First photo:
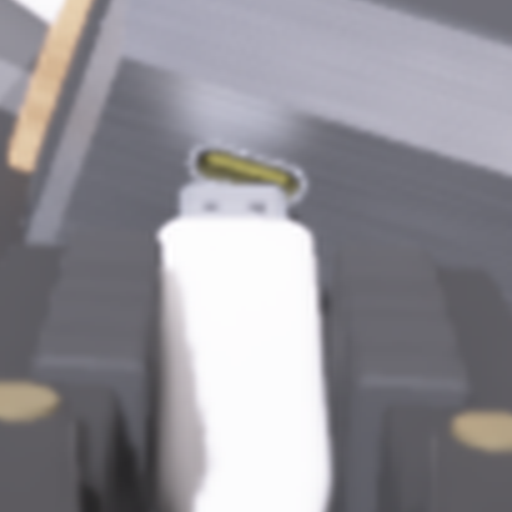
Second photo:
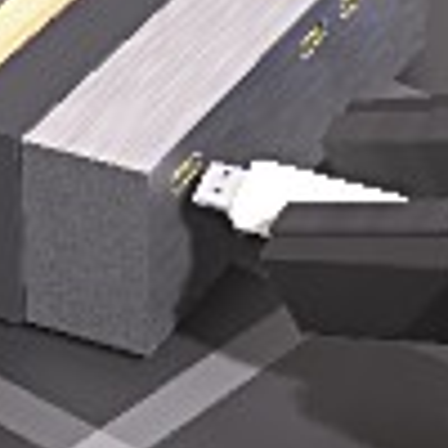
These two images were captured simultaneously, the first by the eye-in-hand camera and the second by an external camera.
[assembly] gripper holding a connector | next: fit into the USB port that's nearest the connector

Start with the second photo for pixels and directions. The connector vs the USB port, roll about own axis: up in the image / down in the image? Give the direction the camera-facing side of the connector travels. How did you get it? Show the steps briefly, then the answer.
Across its tip, its midline runs from (193, 201) to (213, 164)
Matched to the USB port, that would run from (193, 195) to (213, 169)
So it's rolled about 16° down in the image
Answer: Down
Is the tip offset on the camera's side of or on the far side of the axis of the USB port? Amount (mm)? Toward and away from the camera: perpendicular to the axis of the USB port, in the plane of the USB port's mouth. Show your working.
The second photo: tip at (203, 182), USB port at (185, 173)
The first photo: tip at (232, 195), USB port at (247, 174)
Let g be the gap along the axis, d the offset away from the second photo's camera, and s the offset downward in the second photo
s ≈ 0.7 mm
In the second photo it looks 3.0 mm out along the axis: 0.93 g + 0.38 d = 3.0
In the first photo it looks -1.1 mm across the axis (right is positive): 0.62 d - 0.79 s = -1.1
Solving: g = 3.6 mm, d = -0.9 mm
Answer: Camera's side, 0.9 mm
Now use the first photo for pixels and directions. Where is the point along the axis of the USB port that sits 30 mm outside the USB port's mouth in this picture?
(240, 402)
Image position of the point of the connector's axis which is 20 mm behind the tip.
(239, 357)
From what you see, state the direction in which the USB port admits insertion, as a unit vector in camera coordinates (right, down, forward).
[0.10, -0.49, 0.87]
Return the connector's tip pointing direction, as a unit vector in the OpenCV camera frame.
[0.05, -0.53, 0.84]
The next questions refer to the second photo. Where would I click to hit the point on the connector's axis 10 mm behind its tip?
(262, 198)
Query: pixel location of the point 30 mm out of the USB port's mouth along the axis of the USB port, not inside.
(361, 219)
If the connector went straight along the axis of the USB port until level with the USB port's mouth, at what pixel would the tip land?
(182, 177)
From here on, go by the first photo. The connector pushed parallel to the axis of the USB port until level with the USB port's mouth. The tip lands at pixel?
(233, 170)
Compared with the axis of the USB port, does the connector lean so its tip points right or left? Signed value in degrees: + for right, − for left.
-3
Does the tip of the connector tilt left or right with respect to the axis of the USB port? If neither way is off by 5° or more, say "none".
none
